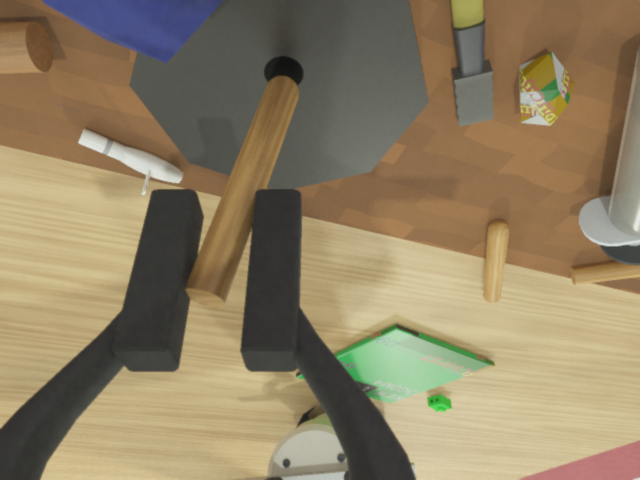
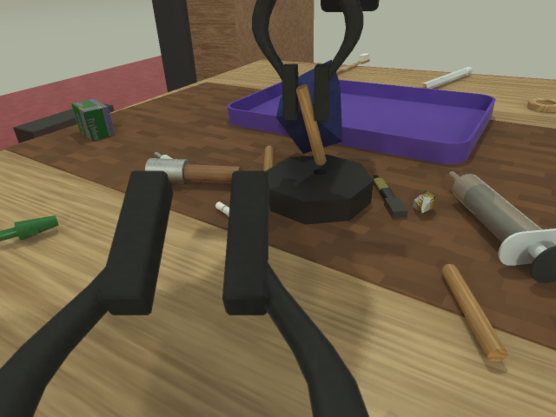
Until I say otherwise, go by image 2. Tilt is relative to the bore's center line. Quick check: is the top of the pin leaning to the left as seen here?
Yes.

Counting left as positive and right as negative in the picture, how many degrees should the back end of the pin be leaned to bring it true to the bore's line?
-14.0°

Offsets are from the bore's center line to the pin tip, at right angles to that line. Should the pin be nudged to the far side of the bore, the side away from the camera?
No

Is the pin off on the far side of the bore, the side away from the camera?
Yes

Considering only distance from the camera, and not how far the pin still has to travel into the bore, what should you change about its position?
Move it closer to the camera

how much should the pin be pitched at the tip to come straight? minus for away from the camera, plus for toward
+3.8°

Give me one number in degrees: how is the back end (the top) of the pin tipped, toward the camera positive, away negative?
+3.8°

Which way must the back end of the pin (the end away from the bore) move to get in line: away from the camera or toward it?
Away from the camera

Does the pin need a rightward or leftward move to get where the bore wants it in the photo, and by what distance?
Leftward, 1.0 mm

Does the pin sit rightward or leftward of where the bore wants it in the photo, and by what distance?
Rightward, 1.0 mm
